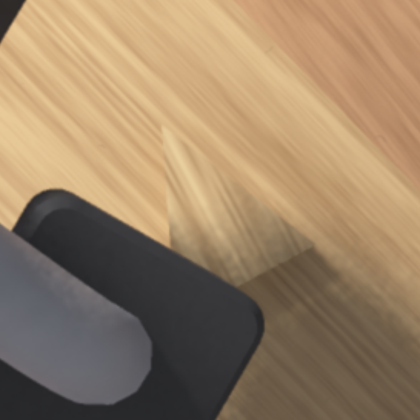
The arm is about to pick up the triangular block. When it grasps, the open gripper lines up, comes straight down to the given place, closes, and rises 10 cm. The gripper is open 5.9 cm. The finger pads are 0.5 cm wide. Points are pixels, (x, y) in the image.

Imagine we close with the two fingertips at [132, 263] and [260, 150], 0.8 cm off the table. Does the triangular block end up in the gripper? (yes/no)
yes
